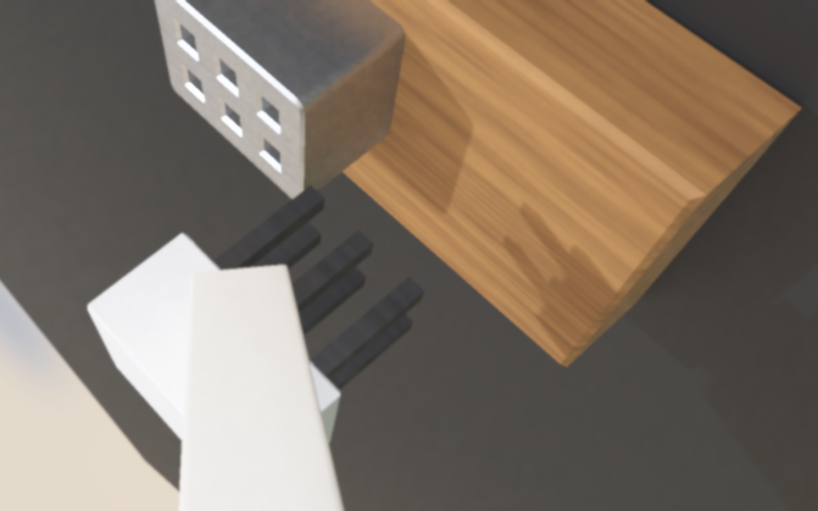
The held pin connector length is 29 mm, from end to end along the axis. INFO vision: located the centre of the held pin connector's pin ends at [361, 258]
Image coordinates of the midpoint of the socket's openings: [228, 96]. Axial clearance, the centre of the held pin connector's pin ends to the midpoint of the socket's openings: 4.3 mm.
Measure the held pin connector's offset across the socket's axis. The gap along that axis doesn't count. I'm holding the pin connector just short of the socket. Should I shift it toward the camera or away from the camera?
I should shift it away from the camera.

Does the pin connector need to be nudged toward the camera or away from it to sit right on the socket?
Away from it

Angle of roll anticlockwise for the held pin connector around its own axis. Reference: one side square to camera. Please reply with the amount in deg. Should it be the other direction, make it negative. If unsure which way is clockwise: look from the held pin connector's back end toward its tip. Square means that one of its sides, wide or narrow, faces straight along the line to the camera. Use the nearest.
18

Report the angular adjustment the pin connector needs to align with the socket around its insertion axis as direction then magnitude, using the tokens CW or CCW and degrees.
CCW 2

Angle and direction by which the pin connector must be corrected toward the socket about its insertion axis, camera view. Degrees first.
2° counterclockwise

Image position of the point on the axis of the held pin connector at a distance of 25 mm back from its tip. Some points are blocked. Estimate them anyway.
[200, 391]

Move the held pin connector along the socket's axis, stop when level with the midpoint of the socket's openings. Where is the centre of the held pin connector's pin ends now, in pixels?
[387, 237]
